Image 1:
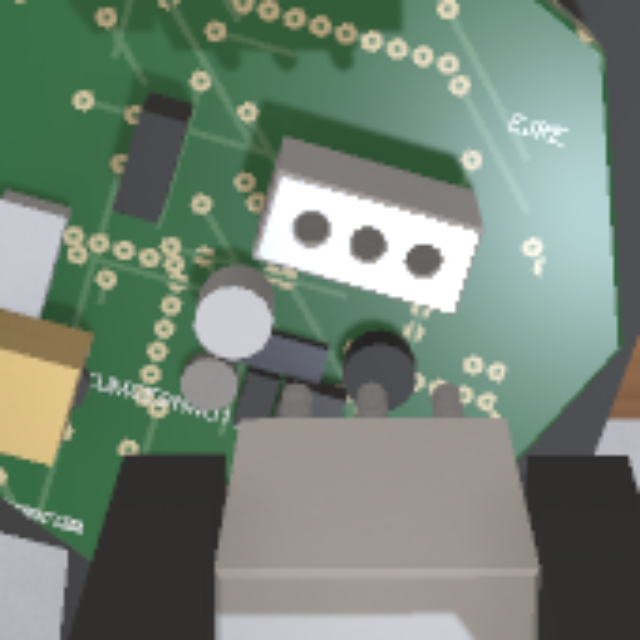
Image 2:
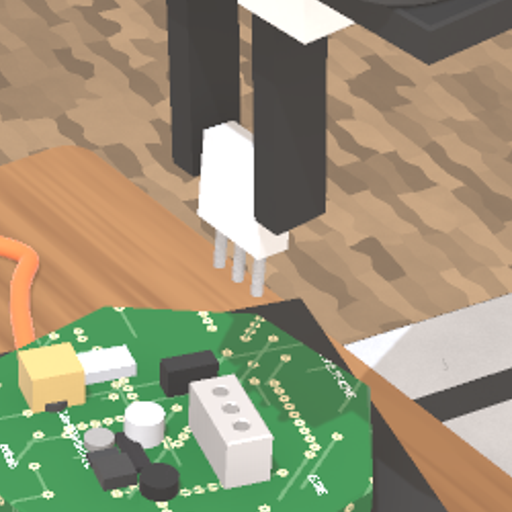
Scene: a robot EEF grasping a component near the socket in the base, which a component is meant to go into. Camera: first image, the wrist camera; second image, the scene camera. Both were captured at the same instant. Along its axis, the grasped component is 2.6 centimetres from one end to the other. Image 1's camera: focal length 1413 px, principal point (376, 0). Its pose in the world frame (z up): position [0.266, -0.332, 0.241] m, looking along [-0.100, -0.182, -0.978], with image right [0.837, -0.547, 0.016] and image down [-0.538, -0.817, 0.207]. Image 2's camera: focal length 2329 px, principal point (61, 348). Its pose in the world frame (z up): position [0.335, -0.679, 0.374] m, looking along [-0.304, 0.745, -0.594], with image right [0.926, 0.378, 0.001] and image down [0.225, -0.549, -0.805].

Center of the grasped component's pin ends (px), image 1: (371, 396)
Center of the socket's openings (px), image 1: (367, 245)
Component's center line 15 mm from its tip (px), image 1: (374, 513)
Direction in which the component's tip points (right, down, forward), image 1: [-0.01, -0.17, 0.99]
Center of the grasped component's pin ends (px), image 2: (237, 279)
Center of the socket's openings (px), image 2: (230, 407)
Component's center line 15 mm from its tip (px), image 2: (244, 202)
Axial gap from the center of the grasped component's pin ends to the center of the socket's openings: 27 mm
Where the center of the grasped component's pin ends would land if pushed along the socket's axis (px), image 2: (230, 407)
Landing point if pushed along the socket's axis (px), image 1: (367, 245)
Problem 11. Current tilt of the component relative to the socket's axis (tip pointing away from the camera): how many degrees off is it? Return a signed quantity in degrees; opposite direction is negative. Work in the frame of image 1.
2.1
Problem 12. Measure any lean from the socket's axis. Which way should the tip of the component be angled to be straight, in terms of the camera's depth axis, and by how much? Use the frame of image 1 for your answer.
Toward the camera, 2.1°
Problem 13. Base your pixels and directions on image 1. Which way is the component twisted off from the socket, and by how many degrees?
Counterclockwise, 16.9°
